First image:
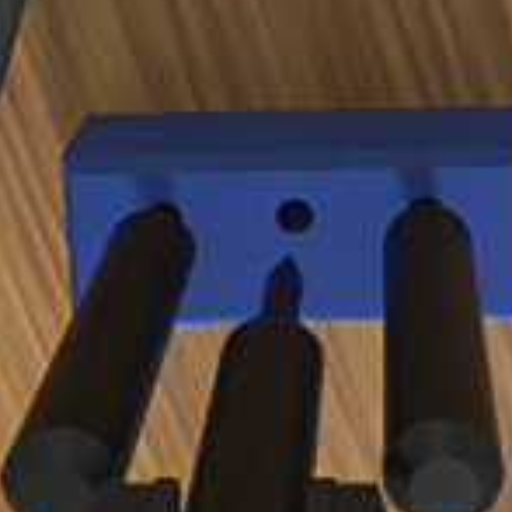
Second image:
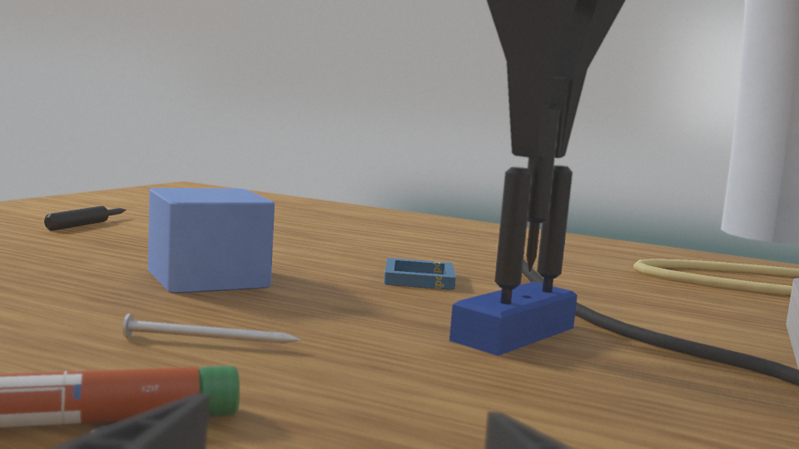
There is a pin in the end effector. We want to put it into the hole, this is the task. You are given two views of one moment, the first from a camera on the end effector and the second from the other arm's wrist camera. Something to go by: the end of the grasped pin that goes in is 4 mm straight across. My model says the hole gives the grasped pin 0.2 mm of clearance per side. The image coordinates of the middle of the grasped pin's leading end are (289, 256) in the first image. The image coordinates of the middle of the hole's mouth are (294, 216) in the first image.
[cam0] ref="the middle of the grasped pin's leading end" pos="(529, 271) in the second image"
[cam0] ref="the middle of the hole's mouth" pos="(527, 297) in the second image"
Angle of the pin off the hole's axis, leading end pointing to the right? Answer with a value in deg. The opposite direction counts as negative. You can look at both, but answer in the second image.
0

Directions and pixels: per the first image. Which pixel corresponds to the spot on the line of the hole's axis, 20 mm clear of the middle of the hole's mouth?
(280, 302)

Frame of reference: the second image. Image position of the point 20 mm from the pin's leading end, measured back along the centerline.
(535, 219)

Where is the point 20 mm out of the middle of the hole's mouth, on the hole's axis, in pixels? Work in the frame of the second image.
(532, 245)

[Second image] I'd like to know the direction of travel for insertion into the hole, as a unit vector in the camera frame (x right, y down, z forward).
[-0.07, 0.98, 0.17]

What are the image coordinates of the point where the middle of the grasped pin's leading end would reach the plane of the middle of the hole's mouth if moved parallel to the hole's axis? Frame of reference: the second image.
(527, 297)

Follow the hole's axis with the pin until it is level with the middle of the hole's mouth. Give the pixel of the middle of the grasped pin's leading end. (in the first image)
(295, 216)
